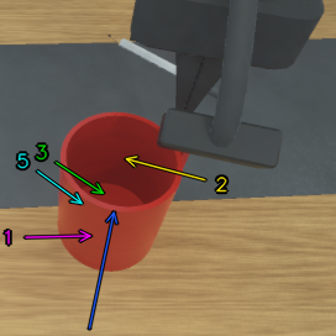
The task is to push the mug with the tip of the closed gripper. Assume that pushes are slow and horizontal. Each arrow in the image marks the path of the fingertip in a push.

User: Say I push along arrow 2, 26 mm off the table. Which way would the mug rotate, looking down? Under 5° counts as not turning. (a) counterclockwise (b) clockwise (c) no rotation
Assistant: a
